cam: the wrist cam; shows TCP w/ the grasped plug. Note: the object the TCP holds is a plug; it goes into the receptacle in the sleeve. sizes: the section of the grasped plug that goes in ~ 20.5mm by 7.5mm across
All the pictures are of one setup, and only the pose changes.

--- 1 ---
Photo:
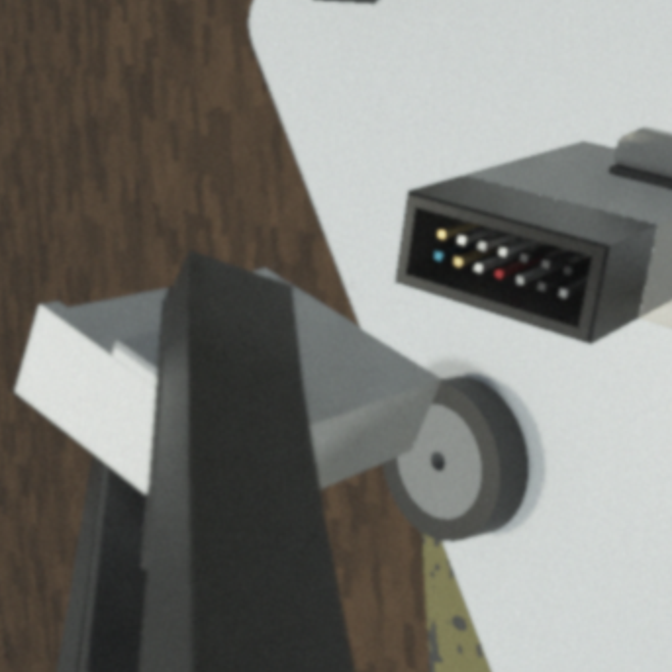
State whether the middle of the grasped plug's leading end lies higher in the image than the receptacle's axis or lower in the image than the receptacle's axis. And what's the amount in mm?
lower, 2.4 mm

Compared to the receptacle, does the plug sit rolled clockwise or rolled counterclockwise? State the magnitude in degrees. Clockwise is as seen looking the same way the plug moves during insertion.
clockwise, 12°

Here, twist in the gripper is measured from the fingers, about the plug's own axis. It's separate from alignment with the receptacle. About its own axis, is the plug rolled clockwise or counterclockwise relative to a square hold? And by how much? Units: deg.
counterclockwise, 10°

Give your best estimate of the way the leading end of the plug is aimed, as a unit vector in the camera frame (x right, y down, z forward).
[0.63, -0.14, 0.76]

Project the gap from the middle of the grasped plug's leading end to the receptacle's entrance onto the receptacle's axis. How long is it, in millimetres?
29.1 mm

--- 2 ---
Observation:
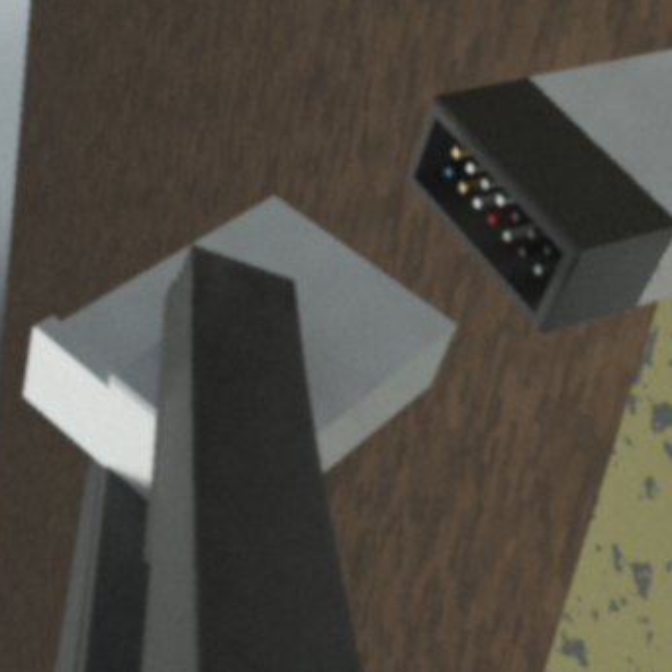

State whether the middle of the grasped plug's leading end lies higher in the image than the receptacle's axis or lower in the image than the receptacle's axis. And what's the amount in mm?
lower, 3.8 mm

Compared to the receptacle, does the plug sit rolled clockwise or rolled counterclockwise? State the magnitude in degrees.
0°

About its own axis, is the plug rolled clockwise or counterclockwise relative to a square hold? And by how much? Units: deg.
counterclockwise, 3°

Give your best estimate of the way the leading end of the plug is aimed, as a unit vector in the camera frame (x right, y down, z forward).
[0.66, -0.42, 0.62]

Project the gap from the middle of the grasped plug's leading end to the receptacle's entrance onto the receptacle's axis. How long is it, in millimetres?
18.6 mm

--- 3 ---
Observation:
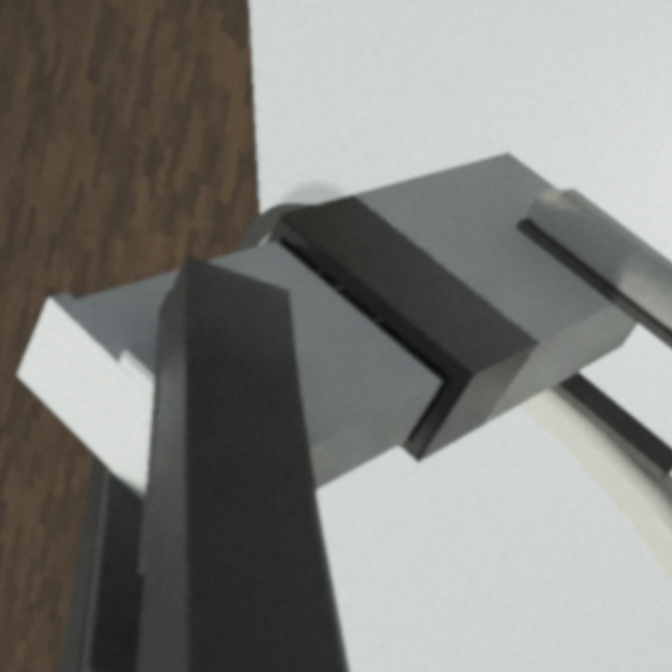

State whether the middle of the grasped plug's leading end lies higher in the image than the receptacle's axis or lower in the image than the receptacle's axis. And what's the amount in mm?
0.0 mm

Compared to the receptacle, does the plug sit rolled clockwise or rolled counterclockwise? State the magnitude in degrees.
0°

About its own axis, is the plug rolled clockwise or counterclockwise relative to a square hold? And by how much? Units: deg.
0°

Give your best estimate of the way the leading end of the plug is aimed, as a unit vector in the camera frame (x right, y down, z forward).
[0.63, -0.21, 0.75]

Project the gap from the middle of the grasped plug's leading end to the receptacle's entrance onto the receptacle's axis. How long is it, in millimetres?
1.0 mm

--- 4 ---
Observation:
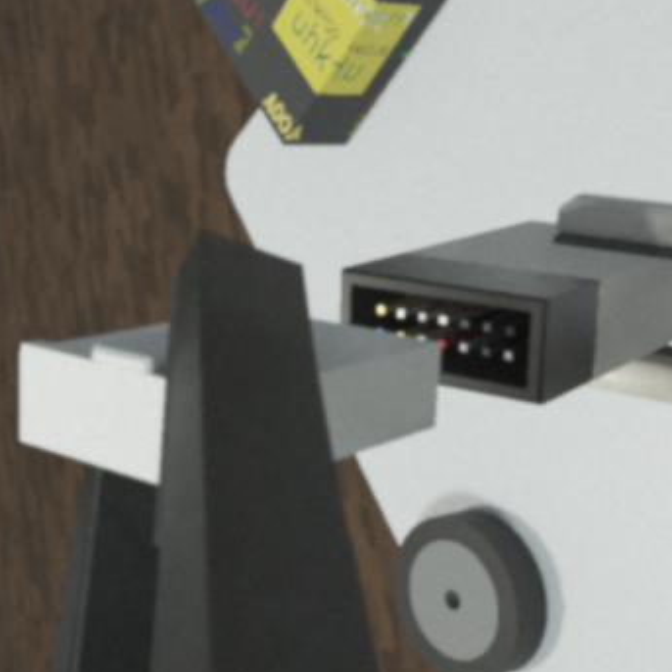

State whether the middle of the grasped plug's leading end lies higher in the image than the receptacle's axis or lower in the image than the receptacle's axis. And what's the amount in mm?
higher, 0.3 mm

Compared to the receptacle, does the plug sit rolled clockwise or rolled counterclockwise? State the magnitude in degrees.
0°

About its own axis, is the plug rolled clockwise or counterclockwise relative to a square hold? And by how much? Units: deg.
counterclockwise, 31°

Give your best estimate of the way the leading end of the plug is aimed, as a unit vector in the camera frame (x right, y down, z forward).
[0.66, -0.11, 0.74]

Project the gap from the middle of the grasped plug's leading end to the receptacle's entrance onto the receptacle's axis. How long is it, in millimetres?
19.5 mm

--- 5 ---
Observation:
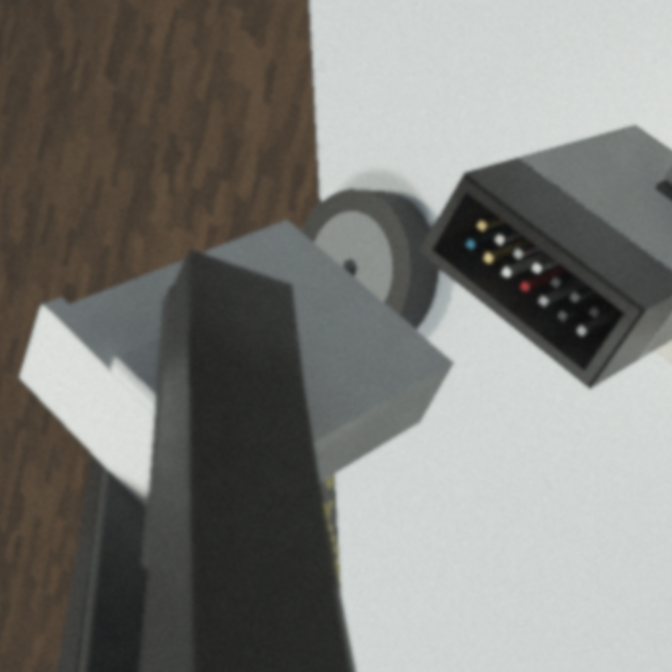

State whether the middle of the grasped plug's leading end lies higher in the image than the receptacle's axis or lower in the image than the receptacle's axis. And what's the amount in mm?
higher, 2.8 mm

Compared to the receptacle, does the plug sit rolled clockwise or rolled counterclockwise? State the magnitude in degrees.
0°

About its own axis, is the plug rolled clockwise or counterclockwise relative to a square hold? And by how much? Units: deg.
0°

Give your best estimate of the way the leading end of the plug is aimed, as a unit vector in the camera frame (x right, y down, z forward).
[0.68, -0.29, 0.67]

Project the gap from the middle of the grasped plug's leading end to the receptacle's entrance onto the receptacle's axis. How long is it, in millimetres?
27.9 mm

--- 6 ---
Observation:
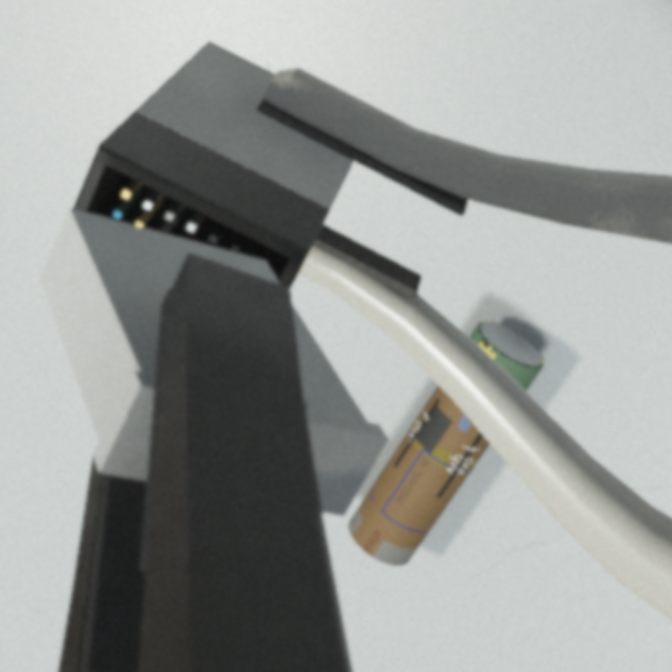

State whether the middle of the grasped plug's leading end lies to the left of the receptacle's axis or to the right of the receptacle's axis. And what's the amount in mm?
right, 0.3 mm

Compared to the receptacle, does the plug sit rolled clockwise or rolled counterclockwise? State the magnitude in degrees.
clockwise, 1°

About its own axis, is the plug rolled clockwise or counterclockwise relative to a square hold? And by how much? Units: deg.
clockwise, 4°

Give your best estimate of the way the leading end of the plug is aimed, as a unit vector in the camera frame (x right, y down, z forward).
[-0.28, -0.51, 0.81]

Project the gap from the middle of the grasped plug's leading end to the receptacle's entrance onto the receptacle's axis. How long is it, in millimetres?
11.4 mm
